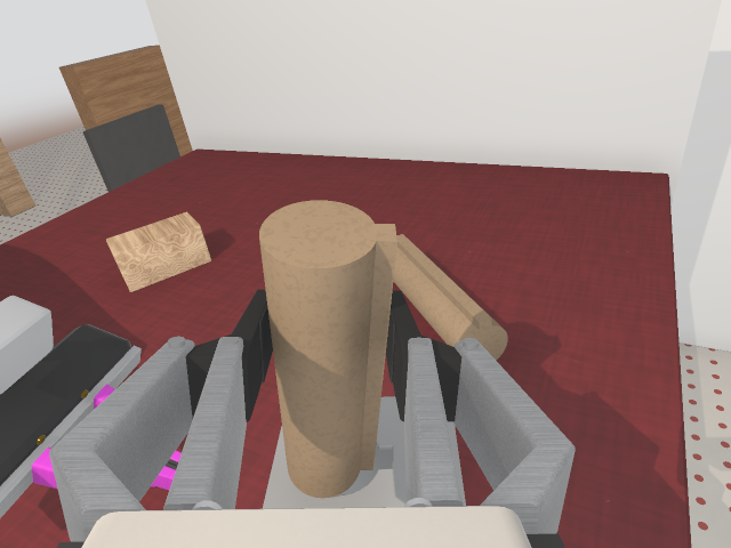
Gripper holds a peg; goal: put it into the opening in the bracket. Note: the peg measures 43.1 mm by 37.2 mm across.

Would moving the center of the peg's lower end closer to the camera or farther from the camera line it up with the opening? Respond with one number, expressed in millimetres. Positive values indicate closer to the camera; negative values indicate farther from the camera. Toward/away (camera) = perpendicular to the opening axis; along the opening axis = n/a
-4.3
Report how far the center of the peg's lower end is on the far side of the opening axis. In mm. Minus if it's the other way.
-4.3
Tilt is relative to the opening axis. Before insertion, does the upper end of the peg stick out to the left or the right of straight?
right
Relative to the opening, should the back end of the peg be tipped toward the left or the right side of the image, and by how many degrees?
Toward the left side, 7 degrees
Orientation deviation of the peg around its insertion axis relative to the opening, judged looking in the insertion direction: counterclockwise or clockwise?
counterclockwise
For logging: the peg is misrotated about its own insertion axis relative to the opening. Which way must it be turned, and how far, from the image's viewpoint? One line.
clockwise 4 degrees
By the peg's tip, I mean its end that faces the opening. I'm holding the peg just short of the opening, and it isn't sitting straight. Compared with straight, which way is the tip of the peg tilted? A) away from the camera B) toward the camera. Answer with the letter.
A
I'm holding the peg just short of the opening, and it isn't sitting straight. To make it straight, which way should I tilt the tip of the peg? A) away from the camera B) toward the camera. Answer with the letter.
B
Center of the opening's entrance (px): [342, 458]
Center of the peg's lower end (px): [324, 461]
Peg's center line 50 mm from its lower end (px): [323, 402]
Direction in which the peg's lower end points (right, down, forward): [-0.04, 0.76, 0.64]
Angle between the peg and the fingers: 70°
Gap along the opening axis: 7.5 mm
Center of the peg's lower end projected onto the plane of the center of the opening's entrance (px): [326, 470]
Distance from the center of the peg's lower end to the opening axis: 10.0 mm
